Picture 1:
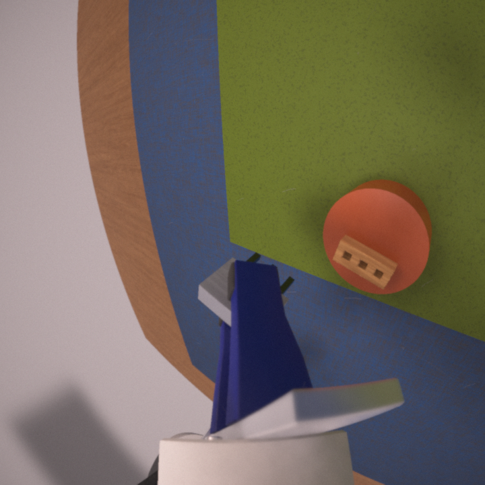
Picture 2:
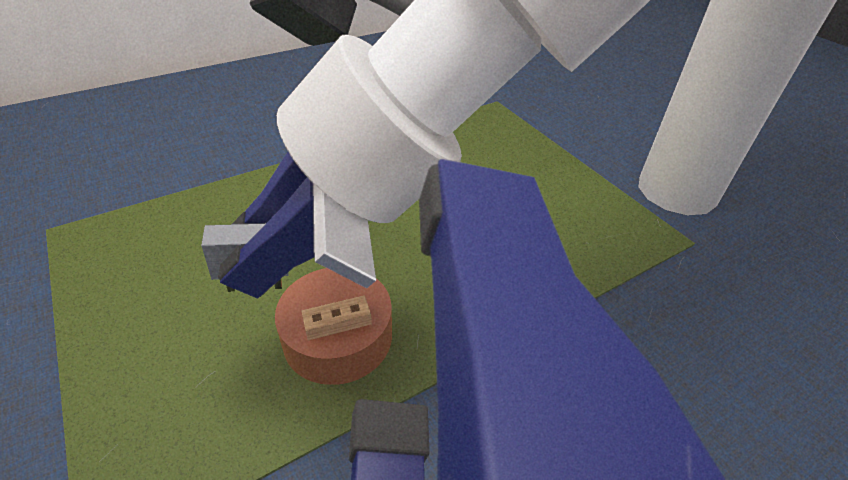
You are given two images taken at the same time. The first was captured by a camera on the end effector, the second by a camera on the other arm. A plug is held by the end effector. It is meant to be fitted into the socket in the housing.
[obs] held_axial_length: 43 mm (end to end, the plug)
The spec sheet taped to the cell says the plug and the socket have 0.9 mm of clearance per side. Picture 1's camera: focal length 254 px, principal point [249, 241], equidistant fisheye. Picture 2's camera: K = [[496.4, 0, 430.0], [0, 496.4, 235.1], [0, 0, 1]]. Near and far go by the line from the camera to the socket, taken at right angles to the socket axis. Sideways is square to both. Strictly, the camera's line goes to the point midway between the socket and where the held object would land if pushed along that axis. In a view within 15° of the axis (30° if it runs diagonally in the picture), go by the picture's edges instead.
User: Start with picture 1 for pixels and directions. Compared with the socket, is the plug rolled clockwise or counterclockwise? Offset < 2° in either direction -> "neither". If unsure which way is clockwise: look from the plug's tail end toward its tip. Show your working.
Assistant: Across its tip, its midline runs from [255, 254] to [293, 281]
Matched to the socket, that would run from [255, 256] to [294, 279]
So it's rolled about 9° clockwise
Final answer: clockwise
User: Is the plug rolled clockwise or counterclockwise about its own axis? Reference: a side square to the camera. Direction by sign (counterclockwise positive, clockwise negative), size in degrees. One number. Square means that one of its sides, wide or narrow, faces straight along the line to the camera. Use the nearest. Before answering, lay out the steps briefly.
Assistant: Across its tip, its midline runs from [255, 254] to [293, 281]
Square to the camera, that would run from [257, 250] to [291, 284]
So it's rolled about 14° counterclockwise
Final answer: 14
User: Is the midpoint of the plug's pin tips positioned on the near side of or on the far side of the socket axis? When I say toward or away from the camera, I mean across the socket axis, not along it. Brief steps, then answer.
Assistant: Picture 1: tip at [274, 267], socket at [362, 265]
Picture 2: tip at [255, 287], socket at [336, 312]
Let g be the gap along the axis, d the offset away from picture 1's camera, and s the offset downward in picture 1
s ≈ -37.7 mm
In picture 1 it looks 29.1 mm out along the axis: 0.55 g + 0.82 d + 0.17 s = 29.1
In picture 2 it looks 20.3 mm out along the axis: 0.62 g - 0.76 d - 0.17 s = 20.3
Solving: g = 41.4 mm, d = 15.5 mm
Final answer: far side
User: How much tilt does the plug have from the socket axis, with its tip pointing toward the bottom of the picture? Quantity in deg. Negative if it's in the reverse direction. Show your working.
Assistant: Tip at [274, 267]
30 mm back along its center line: [241, 299]
If it were straight, that would be at [238, 294]
The difference has a component of 5.6 px toward the bottom of the picture
At about 1.97 px/mm, that's 5.6 / 1.97 = 2.8 mm
Its tail end leans asin(2.8 / 30) = 5° that way, so its tip points toward the top of the picture
Final answer: -5
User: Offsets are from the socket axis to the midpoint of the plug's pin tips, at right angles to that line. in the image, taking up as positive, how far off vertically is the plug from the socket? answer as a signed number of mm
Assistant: +37.7 mm
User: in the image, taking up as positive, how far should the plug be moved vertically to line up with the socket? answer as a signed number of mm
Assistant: -37.7 mm
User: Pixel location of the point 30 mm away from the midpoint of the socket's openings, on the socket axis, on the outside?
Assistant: [345, 290]
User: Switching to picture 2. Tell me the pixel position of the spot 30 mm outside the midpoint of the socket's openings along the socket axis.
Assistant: [331, 280]
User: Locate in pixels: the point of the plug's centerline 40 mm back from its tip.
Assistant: [245, 237]
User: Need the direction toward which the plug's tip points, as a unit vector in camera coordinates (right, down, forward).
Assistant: [-0.13, 0.68, 0.72]
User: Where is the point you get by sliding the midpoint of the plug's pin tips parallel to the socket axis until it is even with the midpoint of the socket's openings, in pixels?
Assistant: [269, 333]
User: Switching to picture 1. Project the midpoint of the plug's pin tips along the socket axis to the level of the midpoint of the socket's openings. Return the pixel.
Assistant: [309, 240]
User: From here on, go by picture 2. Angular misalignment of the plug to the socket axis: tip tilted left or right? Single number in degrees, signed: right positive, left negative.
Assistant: -4
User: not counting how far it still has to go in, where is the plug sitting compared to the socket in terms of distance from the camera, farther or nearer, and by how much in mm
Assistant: nearer, 2.8 mm
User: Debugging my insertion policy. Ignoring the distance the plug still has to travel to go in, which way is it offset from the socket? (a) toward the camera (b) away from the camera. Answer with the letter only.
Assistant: a
